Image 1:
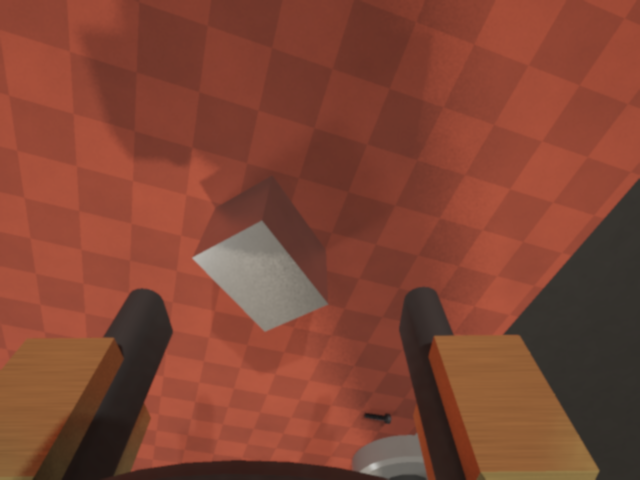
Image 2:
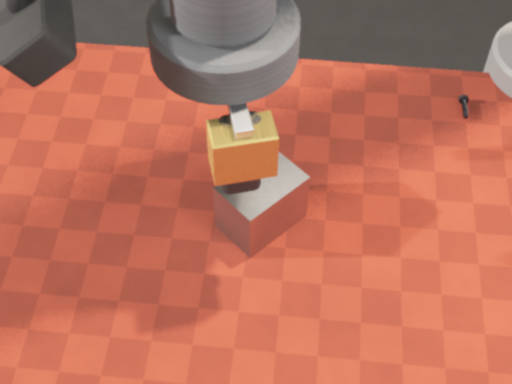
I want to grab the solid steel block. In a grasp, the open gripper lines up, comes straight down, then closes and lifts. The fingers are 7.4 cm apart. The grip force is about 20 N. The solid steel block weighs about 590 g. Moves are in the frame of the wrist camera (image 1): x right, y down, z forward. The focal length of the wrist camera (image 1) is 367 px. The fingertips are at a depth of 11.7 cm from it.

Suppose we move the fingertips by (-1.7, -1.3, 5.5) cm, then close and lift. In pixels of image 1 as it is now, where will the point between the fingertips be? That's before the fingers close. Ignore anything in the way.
(259, 262)

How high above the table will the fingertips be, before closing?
2.7 cm

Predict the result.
It's held firmly, and lifts cleanly.

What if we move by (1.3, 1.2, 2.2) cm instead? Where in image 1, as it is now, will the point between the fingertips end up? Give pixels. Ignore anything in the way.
(326, 335)

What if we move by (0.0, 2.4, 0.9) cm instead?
(287, 379)

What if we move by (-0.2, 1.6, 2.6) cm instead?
(286, 342)

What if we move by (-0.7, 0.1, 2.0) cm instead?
(272, 304)
